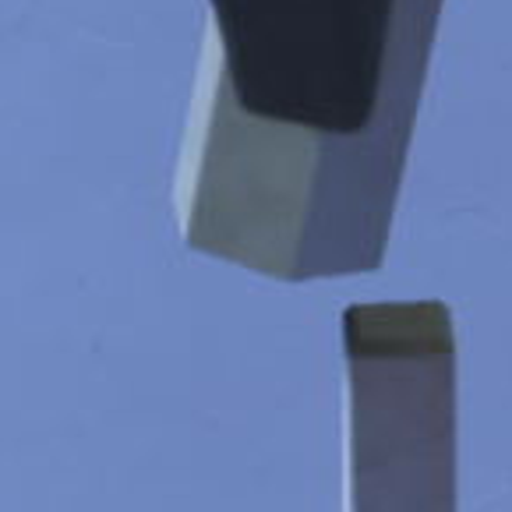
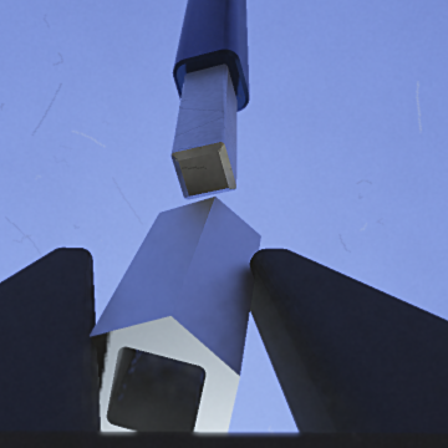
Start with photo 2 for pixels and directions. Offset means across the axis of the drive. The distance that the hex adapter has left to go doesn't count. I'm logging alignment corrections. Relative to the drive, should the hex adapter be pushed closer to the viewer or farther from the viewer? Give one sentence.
It should be pushed closer to the viewer.
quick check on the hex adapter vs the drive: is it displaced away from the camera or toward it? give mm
away from the camera, 7.2 mm
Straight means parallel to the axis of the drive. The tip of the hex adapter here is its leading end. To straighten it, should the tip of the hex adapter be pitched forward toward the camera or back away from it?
The tip should be pitched forward toward the camera.
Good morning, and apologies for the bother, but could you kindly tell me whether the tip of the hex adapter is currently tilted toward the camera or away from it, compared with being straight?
Away
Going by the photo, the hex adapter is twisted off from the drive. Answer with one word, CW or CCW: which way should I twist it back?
CCW
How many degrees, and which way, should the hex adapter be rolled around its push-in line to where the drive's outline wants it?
25° counterclockwise.
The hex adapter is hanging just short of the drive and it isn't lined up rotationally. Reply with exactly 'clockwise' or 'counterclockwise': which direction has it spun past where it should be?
clockwise
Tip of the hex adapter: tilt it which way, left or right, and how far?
5° to the left
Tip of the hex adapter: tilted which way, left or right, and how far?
5° to the right
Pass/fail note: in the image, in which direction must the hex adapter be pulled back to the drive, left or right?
Left
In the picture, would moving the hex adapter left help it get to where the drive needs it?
Yes
